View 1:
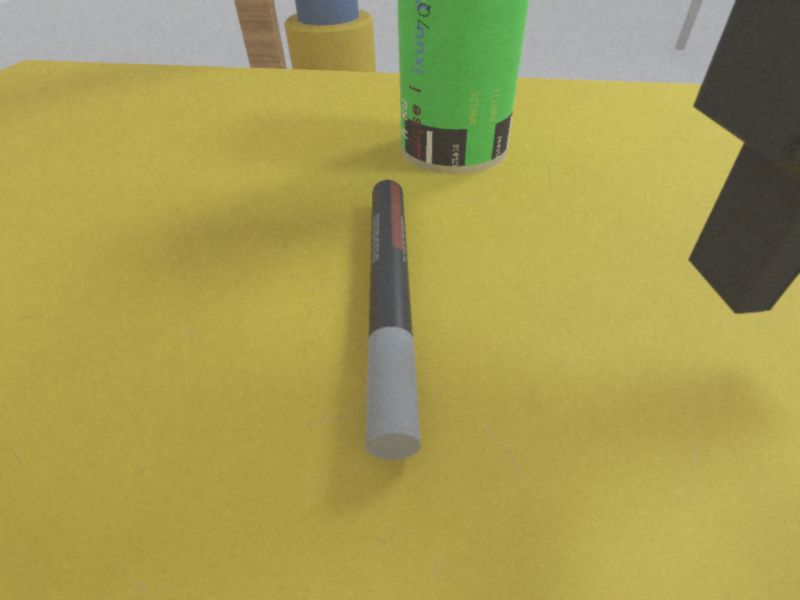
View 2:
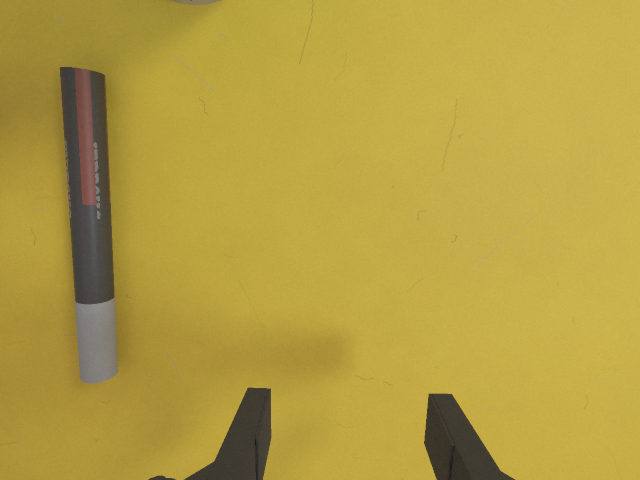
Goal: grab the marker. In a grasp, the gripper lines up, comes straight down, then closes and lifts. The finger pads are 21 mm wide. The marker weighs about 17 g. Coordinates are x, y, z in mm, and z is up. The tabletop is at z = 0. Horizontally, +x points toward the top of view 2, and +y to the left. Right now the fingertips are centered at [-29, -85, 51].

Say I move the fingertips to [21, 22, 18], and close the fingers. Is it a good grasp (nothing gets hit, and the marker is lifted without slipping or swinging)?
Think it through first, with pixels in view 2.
Open fingertips: [33, 258] and [164, 261]
Their height above the table: 18 mm
Way in: clear.
Between the pads: nothing. They close 2 mm short of it.
Answer: No
